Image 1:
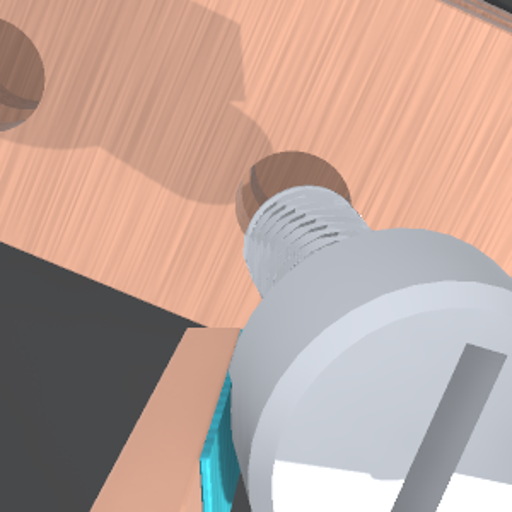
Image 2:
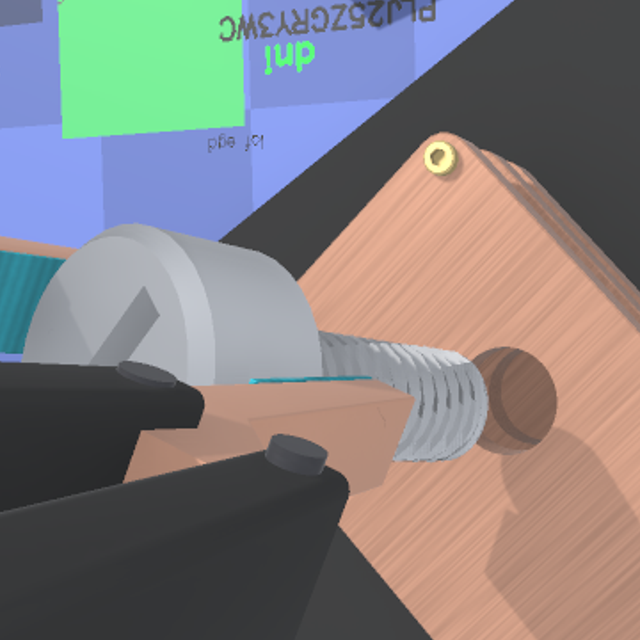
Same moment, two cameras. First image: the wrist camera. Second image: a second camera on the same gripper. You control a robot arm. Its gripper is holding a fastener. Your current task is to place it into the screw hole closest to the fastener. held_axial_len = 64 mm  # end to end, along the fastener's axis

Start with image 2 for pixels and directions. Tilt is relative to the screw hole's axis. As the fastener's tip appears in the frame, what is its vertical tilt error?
Tip tilted down
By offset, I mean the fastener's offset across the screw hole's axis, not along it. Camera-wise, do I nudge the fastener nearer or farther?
nearer
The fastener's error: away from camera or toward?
Away from the camera.
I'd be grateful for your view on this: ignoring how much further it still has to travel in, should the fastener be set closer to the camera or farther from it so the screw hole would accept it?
closer
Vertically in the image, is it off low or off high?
High
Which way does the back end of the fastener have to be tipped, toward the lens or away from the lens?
Toward the lens
